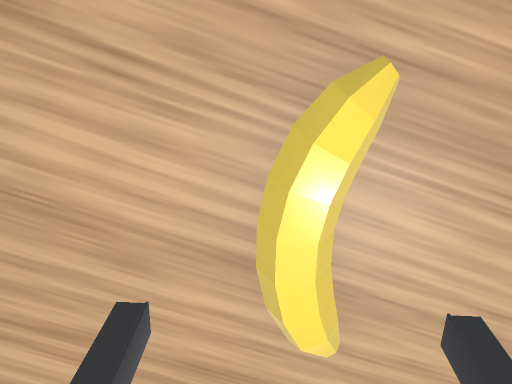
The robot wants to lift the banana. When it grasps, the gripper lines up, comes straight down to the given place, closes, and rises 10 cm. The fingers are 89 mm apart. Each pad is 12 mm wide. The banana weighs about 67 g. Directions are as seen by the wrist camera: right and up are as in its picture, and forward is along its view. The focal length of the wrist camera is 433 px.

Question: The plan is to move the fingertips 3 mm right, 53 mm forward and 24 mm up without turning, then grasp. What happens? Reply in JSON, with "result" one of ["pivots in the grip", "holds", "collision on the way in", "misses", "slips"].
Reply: {"result": "holds"}

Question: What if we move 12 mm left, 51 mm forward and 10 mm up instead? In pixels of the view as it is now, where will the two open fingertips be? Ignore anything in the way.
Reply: (150, 259) and (360, 267)

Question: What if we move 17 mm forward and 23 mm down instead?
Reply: (162, 368) and (421, 380)

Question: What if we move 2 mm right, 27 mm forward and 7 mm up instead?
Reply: (173, 278) and (417, 287)

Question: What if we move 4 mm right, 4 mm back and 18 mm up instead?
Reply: (159, 260) and (462, 272)

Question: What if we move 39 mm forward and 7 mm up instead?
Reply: (173, 271) and (400, 280)
